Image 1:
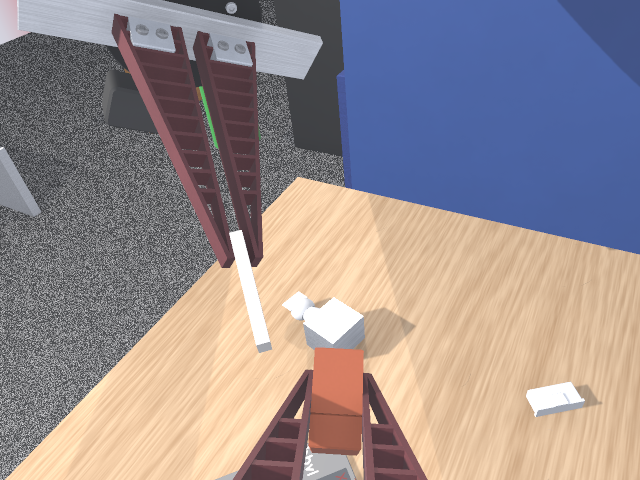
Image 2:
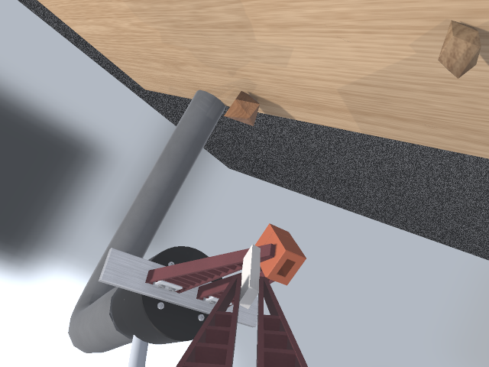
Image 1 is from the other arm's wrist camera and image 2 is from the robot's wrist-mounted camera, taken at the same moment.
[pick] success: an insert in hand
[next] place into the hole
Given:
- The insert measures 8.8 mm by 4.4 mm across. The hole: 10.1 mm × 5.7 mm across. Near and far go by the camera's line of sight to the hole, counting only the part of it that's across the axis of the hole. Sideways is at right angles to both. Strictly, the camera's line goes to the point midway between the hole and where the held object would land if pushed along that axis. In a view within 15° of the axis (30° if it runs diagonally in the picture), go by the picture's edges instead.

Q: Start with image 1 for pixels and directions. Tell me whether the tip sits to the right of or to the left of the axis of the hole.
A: left
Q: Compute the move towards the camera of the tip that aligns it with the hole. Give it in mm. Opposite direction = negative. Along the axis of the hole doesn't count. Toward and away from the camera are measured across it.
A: +3
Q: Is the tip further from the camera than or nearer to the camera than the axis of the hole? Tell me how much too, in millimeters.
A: further, 3 mm
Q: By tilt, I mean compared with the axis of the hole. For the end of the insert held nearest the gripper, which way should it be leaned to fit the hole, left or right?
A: right
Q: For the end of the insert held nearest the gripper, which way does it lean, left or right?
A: left
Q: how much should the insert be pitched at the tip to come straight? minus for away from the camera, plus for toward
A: -2°
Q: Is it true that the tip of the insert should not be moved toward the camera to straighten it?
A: Yes
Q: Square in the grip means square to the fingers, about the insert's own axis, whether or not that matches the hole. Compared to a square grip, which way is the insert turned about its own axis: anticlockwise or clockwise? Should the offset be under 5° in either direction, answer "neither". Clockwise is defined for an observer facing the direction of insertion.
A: clockwise
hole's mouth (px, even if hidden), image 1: (338, 356)
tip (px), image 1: (264, 347)
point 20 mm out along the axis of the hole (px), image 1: (341, 296)
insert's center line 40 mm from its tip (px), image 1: (238, 240)
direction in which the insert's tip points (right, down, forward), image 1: [0.28, 0.85, -0.44]
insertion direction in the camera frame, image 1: [-0.06, 0.89, -0.44]
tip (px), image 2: (251, 253)
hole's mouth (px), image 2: (286, 268)
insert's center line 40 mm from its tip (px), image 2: (248, 296)
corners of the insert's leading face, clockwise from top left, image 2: (252, 243), (260, 248), (251, 262), (243, 258)
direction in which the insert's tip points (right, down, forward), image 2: [0.05, -0.26, 0.97]
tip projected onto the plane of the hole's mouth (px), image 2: (250, 251)
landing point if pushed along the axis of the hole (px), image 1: (263, 353)
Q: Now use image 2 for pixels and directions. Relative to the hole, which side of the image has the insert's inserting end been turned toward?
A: Right
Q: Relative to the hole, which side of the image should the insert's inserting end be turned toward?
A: Left
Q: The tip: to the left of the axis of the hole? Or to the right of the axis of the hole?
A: left
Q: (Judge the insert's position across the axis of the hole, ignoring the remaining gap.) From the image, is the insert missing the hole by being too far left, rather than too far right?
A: Yes
